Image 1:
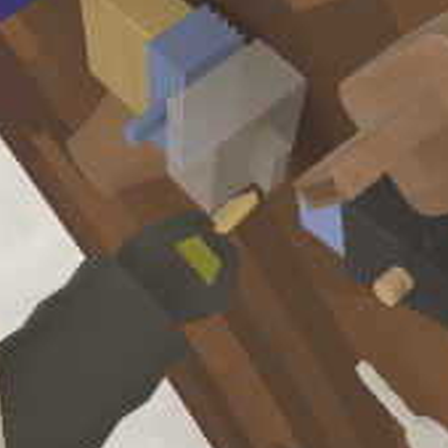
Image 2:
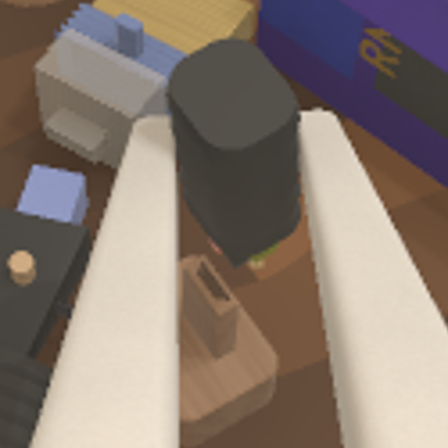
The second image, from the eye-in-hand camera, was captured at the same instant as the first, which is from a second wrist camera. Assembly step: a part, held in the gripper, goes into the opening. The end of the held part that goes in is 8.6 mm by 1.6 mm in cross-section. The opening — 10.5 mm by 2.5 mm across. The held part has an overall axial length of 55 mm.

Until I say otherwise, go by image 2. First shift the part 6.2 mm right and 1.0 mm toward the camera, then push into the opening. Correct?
Not yet. That move goes the wrong way. Swing the part's back end 5 deg right and 4 deg away from the camera, pivoting on its leading end. Shift the part 6.2 mm left and 1.0 mm toward the camera. Then guide it straight in.
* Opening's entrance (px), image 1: [320, 191]
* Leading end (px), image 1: [245, 200]
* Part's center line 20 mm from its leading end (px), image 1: [137, 305]
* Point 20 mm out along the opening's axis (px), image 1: [212, 276]
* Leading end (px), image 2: [246, 252]
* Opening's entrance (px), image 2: [211, 283]
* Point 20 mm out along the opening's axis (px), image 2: [214, 231]
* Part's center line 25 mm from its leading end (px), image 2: [240, 188]
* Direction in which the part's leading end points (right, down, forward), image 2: [0.05, 0.52, 0.85]
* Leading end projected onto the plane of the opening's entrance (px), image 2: [243, 281]
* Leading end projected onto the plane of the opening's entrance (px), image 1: [306, 153]
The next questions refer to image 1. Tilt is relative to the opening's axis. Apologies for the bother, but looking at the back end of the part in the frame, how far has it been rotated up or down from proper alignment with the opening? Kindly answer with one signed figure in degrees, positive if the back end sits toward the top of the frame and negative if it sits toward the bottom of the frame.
-6°
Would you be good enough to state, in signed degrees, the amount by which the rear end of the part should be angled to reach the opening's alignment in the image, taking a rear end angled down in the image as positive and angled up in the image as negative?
-6°
